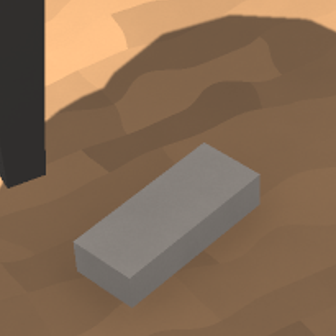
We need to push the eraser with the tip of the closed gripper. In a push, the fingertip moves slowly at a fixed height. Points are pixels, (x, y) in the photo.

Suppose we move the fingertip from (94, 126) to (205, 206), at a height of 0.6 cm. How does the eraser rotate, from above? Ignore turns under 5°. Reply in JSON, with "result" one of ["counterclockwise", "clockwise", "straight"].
{"result": "clockwise"}
